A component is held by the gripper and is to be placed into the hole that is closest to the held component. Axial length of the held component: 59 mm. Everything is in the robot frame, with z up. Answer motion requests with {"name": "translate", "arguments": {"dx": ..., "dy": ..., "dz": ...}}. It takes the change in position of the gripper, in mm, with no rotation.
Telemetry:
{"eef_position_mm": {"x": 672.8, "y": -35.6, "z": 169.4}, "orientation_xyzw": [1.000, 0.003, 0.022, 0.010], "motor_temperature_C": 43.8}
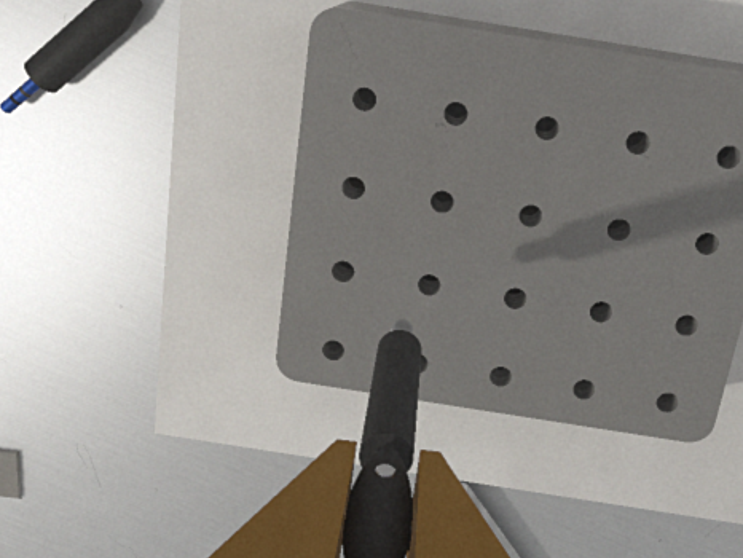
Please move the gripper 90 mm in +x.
{"name": "translate", "arguments": {"dx": 90.0, "dy": 0.0, "dz": 0.0}}
